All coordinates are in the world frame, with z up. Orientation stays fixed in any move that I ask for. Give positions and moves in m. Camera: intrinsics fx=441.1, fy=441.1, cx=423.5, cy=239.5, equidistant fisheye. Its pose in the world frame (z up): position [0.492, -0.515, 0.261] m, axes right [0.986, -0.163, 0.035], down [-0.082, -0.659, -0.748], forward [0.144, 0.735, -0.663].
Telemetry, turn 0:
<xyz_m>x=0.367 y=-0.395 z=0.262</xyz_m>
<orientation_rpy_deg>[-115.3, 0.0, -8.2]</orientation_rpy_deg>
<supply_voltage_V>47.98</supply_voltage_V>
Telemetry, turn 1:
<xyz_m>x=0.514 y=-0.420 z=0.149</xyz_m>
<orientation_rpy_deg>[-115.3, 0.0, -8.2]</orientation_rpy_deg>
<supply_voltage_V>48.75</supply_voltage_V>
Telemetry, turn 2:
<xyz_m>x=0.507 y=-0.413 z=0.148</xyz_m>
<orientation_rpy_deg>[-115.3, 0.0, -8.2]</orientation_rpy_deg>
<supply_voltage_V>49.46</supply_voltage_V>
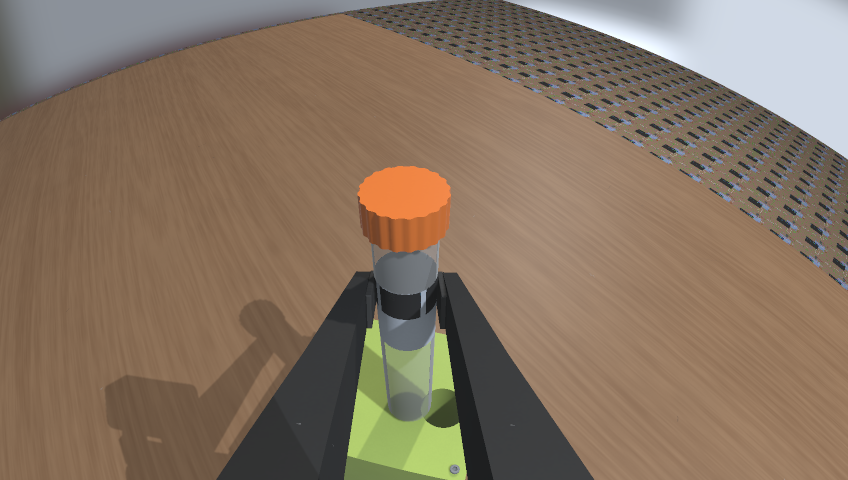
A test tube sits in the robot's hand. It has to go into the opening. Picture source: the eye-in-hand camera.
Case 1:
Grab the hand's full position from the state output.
x=0.507 y=-0.413 z=0.148
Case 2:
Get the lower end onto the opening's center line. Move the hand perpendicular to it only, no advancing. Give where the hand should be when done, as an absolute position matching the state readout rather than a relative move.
x=0.523 y=-0.417 z=0.148
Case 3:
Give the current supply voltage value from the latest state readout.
49.46 V
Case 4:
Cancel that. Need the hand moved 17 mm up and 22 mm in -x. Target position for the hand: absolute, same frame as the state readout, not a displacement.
x=0.485 y=-0.413 z=0.165
